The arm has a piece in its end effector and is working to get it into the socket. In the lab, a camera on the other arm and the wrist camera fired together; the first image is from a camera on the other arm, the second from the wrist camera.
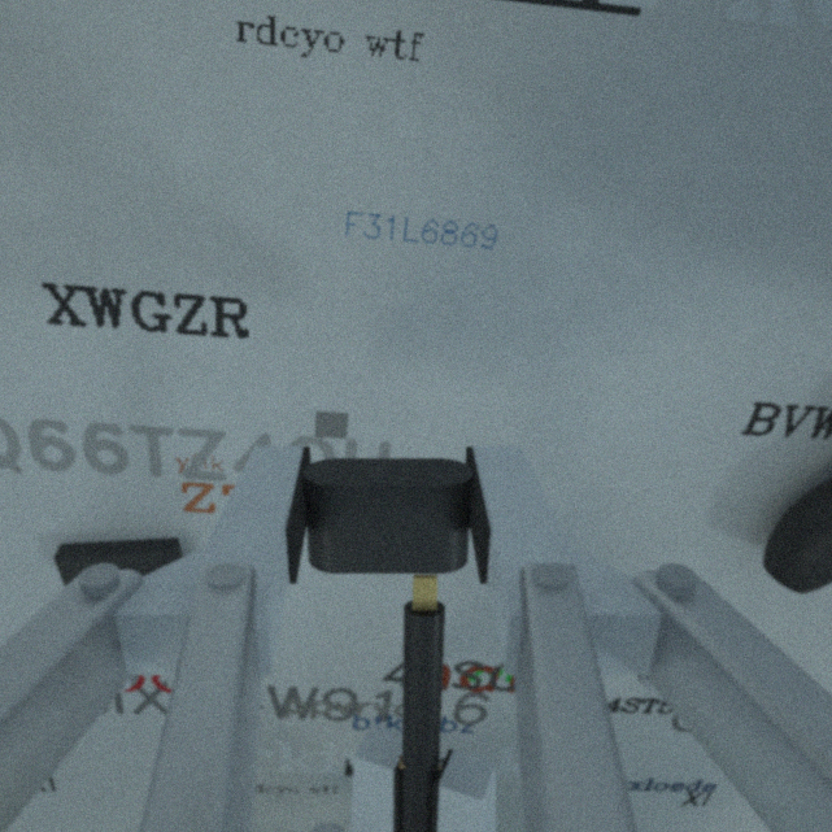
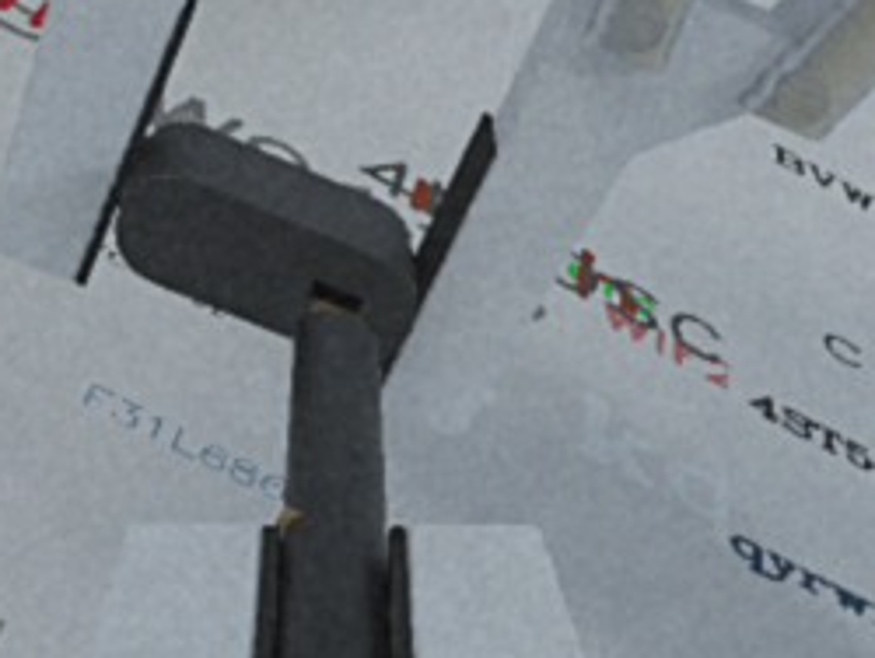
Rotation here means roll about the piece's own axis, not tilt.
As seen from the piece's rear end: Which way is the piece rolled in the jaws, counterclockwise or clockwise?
Clockwise

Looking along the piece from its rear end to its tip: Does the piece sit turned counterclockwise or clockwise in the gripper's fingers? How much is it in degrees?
23° clockwise

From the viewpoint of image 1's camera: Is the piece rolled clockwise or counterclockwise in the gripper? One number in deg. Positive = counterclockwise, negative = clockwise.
23

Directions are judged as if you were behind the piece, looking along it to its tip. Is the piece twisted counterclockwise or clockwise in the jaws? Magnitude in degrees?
23° clockwise
